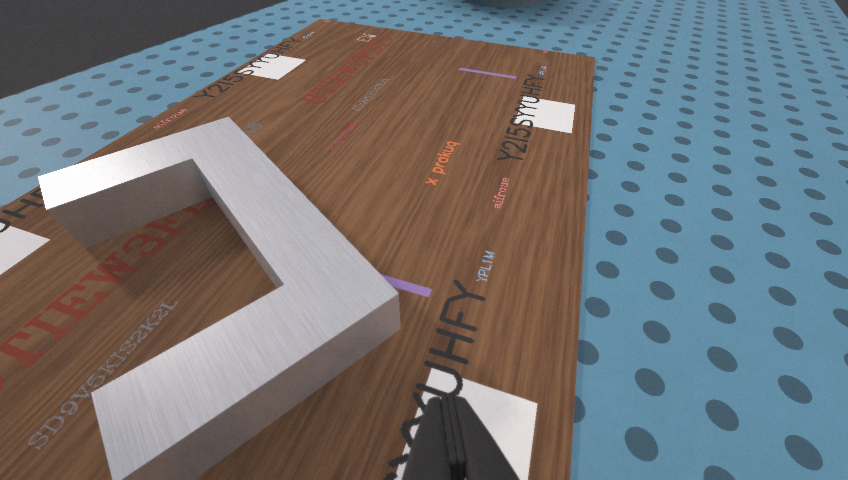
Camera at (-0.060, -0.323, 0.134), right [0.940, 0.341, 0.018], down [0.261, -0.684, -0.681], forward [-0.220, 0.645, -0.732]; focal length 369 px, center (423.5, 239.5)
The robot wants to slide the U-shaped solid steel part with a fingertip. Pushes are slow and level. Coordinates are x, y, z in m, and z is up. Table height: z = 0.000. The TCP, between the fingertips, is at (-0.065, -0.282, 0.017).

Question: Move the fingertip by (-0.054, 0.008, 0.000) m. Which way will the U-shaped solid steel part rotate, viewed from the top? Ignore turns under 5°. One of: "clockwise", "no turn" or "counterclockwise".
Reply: no turn

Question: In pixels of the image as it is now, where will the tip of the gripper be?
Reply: (307, 325)
